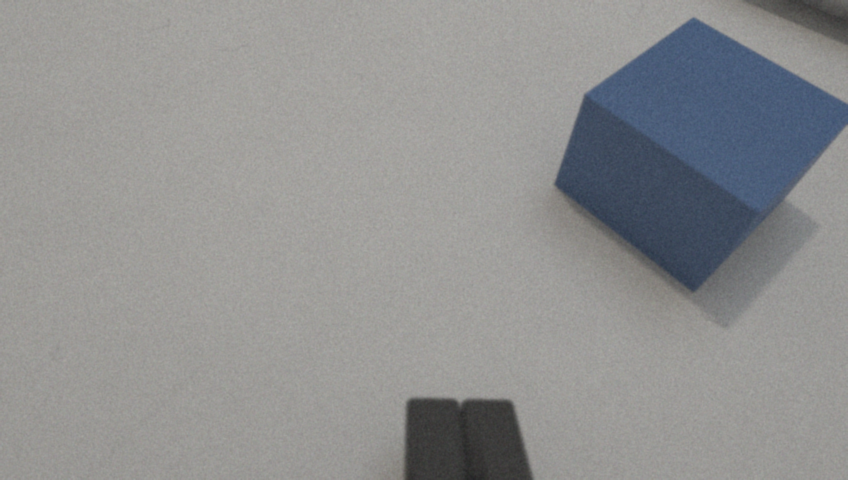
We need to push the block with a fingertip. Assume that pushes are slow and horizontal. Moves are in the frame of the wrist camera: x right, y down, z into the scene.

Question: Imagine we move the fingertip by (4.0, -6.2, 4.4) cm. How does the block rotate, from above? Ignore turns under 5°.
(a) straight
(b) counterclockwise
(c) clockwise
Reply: c
